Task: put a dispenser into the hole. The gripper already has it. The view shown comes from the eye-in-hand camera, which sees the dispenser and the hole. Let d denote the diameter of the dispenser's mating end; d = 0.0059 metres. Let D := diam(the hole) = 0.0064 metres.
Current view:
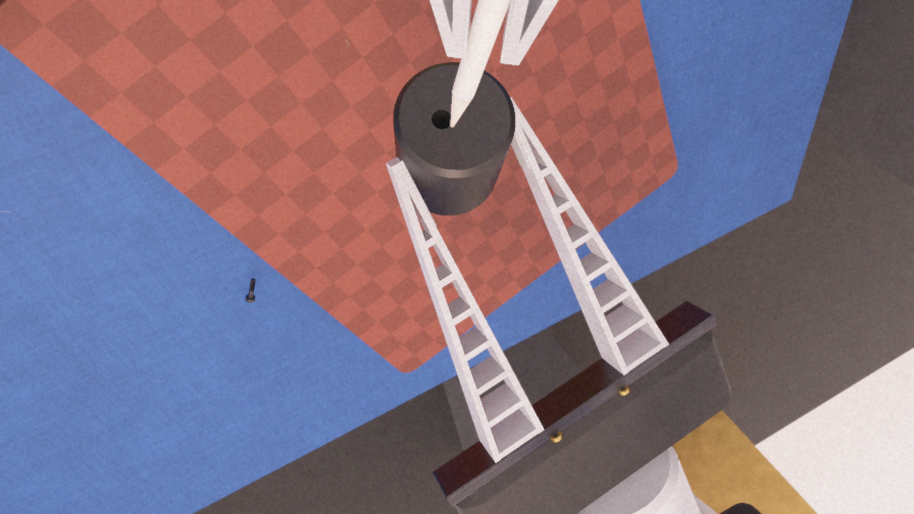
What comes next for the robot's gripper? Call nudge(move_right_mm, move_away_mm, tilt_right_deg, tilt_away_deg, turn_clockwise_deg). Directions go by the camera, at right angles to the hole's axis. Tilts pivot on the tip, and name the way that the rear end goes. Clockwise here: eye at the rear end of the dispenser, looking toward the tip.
nudge(-3.4, 3.5, -4, 2, 0)
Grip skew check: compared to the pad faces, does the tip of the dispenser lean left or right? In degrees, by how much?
left, 6°
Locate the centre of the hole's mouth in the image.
[441, 119]
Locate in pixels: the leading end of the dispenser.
[452, 125]
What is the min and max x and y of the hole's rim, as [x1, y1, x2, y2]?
[431, 109, 452, 129]
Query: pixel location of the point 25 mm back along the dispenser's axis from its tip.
[462, 93]
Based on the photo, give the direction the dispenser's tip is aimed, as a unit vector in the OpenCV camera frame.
[-0.12, 0.15, 0.98]
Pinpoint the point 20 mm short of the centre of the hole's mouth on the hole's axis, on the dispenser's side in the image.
[444, 91]
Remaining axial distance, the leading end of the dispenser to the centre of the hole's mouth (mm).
4.8 mm
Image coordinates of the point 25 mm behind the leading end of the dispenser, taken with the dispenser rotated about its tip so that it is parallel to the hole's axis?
[457, 89]
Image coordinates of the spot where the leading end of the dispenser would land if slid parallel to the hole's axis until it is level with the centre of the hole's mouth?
[451, 131]
